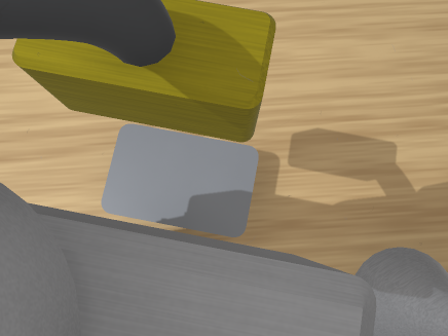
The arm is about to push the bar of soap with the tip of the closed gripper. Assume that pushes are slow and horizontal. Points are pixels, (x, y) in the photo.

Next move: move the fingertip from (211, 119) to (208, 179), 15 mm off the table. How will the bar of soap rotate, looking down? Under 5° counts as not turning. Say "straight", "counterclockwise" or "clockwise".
clockwise
